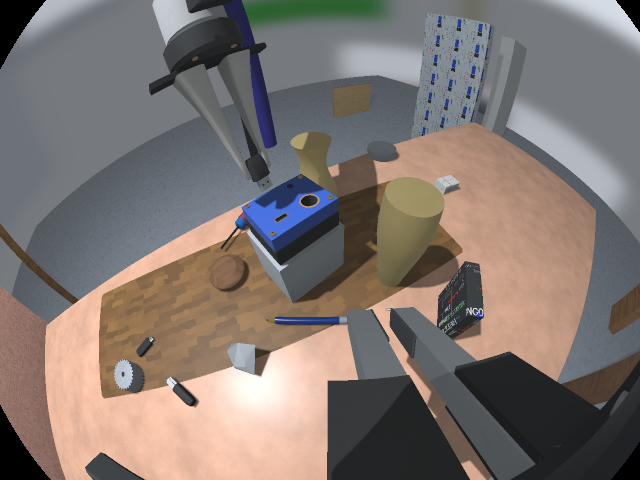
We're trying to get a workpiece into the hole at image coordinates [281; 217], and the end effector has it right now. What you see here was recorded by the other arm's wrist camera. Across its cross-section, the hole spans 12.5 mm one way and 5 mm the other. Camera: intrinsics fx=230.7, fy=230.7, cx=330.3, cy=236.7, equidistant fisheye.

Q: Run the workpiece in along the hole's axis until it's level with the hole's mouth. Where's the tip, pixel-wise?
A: (272, 208)

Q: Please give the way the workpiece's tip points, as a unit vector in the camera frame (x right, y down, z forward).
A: [0.31, 0.75, 0.58]

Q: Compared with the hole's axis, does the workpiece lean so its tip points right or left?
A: Right

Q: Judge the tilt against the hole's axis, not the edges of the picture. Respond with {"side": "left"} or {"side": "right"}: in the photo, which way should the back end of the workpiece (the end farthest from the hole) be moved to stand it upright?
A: {"side": "right"}

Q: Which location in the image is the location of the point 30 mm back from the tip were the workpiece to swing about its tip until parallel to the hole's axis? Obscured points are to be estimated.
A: (260, 161)

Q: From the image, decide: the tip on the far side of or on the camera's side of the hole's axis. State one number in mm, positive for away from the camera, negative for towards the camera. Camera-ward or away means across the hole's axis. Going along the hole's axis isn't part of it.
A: 16.3

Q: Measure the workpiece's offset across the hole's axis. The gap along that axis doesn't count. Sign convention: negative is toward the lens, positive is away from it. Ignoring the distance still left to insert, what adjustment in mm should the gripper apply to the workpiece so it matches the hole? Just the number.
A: -16.3

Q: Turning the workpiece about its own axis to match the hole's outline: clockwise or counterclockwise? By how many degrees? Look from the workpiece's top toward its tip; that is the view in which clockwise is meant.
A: Hard to tell from this view: probably between 10° clockwise and 18° counterclockwise. I'd look again from closer, or from another side.

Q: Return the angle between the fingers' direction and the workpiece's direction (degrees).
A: 0°

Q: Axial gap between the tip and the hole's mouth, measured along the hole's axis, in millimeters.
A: 26.9 mm

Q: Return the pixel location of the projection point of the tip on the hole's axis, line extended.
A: (276, 196)

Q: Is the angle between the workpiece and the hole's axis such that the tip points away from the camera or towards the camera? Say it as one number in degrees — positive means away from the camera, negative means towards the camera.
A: -17

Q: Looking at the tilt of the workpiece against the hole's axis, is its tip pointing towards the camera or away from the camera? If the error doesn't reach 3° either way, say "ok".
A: Towards

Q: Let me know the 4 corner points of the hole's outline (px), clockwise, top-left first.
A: (274, 219), (285, 213), (287, 215), (277, 222)

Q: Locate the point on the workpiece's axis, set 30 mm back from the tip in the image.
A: (253, 160)

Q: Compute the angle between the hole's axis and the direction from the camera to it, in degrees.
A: 46°

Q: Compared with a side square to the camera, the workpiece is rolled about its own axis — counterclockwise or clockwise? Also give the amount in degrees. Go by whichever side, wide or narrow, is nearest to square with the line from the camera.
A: Can't tell exactly from this view: probably between 9° counterclockwise and 37° counterclockwise. A closer look or another angle would help.

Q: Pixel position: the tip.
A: (267, 188)

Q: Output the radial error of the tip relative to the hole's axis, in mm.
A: 17.4 mm
